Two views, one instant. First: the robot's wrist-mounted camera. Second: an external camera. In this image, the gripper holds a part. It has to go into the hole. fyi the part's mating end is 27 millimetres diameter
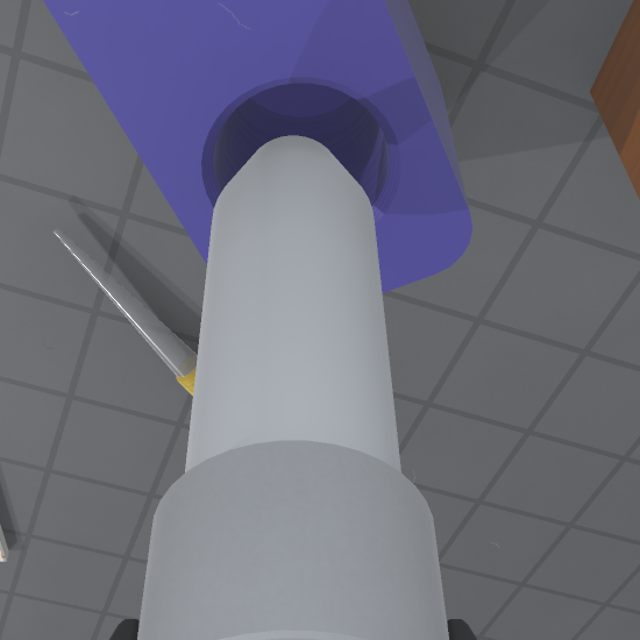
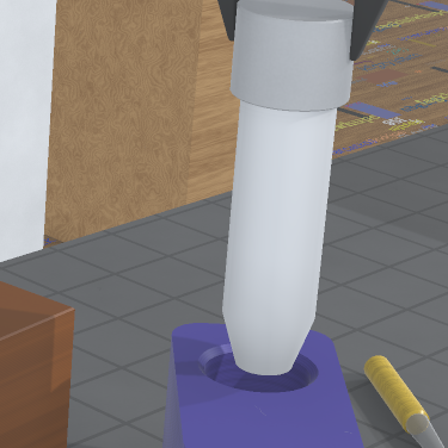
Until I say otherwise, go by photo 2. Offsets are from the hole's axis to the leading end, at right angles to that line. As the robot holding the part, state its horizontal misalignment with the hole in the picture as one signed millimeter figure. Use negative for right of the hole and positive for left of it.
-1.6 mm
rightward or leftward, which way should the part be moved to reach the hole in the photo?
leftward
